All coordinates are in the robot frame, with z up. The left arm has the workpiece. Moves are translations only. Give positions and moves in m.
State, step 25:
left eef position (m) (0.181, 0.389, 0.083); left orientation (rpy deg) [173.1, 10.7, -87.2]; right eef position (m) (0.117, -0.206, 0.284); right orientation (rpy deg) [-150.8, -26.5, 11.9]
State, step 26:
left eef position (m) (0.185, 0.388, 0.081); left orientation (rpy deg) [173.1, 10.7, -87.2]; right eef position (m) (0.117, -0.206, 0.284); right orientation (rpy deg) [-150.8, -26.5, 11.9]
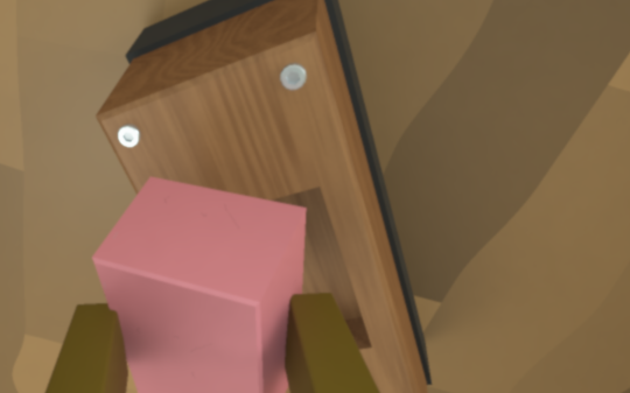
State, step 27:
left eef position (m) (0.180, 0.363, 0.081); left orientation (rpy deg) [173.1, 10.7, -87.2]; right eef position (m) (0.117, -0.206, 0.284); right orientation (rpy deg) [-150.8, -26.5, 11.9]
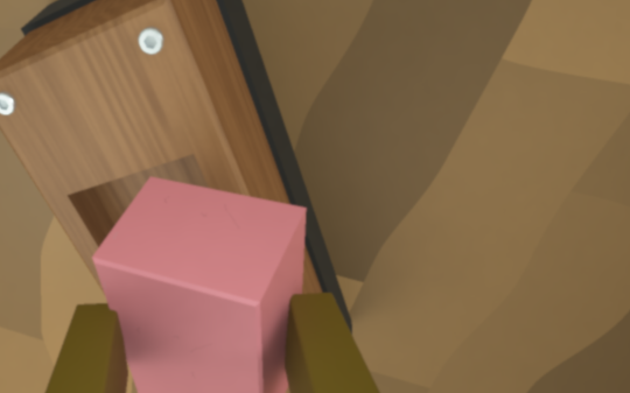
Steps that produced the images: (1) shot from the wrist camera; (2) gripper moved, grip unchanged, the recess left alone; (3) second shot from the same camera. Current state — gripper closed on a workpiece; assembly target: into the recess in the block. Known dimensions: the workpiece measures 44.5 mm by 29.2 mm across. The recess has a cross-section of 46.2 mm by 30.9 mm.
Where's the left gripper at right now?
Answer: (0.180, 0.363, 0.081)

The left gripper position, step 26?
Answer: (0.185, 0.388, 0.081)

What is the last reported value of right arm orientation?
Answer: [-150.8, -26.5, 11.9]
